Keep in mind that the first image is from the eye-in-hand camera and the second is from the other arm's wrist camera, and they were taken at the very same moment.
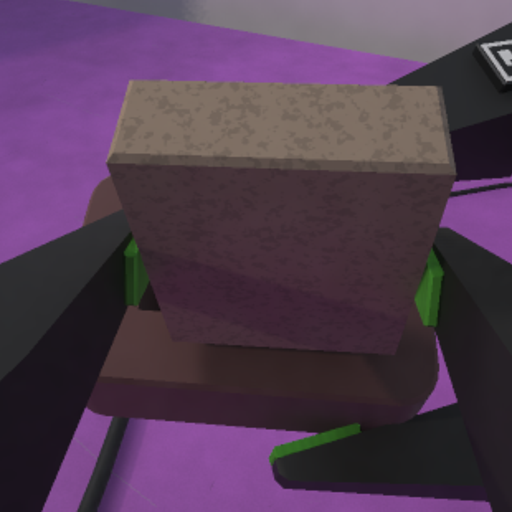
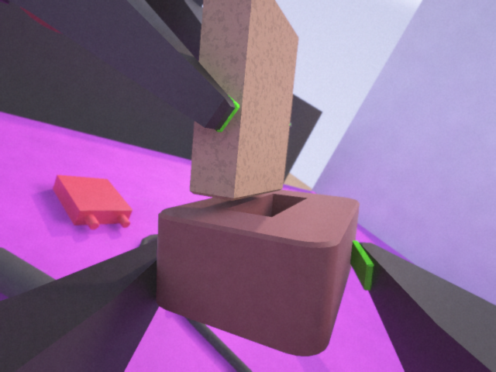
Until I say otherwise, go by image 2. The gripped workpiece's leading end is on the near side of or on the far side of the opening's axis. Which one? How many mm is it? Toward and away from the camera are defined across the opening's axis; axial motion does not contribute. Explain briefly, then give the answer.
Image 2: leading end at [243, 192], opening at [272, 202]
Image 1: leading end at [283, 313], opening at [244, 282]
Let g be the gap along the axis, d the offset away from image 2's camera, and s the offset to the right in image 2
s ≈ -10.6 mm
In image 2 it looks 2.9 mm out along the axis: 0.98 g + 0.18 d + 0.01 s = 2.9
In image 1 it looks 7.4 mm across the axis (right is positive): -0.97 d - 0.25 s = 7.4
Solving: g = 4.0 mm, d = -4.9 mm
Answer: 4.9 mm to the near side

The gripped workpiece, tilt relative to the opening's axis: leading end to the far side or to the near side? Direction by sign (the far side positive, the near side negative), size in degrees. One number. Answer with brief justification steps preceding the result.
Leading end at [243, 192]
50 mm back along its center line: [257, 41]
If it were straight, that would be at [252, 39]
The difference has a component of 1.5 px to the far side
At about 1.14 px/mm, that's 1.5 / 1.14 = 1.3 mm
Its rear end leans asin(1.3 / 50) = 1° that way, so its leading end points to the near side
Answer: -1

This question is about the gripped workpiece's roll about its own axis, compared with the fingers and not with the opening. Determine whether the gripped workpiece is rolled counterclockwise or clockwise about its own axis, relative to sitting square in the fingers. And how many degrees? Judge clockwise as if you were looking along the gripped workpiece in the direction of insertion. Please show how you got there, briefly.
Across its leading end, its midline runs from [227, 189] to [260, 194]
Square in the fingers, that would run from [227, 189] to [260, 194]
So it's rolled about 0°
Answer: 0°

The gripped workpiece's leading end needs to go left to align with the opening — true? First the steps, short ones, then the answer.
Leading end at [243, 192], opening at [272, 202]
Gap along the axis ≈ 3.9 mm
Pushed straight in, it lands at [242, 203]
Its miss has a component of 29.9 px left
Scale that way ≈ 2.82 px/mm
Offset = 29.9 / 2.82 = 10.6 mm
Answer: no

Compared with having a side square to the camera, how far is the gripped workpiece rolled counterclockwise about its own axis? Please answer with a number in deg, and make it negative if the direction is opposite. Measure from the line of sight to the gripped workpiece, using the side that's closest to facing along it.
-25

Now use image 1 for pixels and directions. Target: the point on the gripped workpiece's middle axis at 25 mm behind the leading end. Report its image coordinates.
[282, 252]

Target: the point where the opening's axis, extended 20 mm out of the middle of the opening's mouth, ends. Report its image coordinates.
[242, 236]

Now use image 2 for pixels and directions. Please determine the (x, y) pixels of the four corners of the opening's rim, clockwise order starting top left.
[224, 209], [273, 193], [307, 197], [271, 217]

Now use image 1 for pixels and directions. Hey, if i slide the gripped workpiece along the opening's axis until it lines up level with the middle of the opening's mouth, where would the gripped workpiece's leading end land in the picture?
[283, 321]
